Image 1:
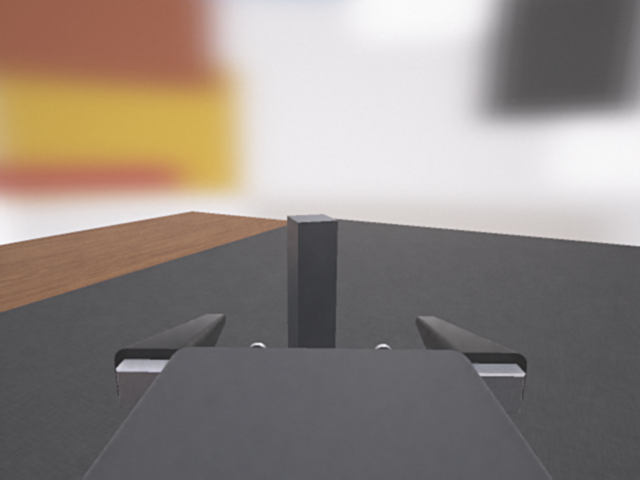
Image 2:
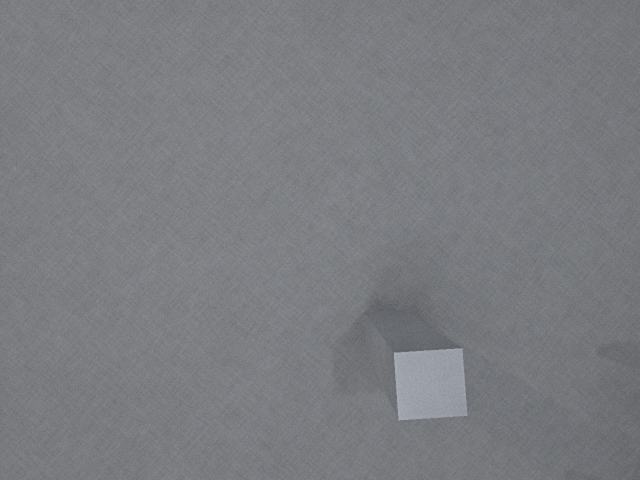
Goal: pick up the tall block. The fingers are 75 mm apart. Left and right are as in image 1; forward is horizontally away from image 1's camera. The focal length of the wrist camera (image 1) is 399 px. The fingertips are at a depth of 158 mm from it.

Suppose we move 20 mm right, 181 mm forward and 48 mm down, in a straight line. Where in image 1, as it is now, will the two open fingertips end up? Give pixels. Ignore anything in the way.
(299, 284) and (386, 285)

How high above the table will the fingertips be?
64 mm

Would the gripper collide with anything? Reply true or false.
true

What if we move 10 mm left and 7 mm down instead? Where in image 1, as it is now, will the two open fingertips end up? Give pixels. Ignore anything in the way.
(202, 335) and (390, 337)

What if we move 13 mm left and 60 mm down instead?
(202, 449) and (377, 452)

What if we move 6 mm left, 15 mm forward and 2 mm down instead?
(219, 307) and (392, 309)

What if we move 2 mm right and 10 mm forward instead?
(236, 309) and (415, 311)
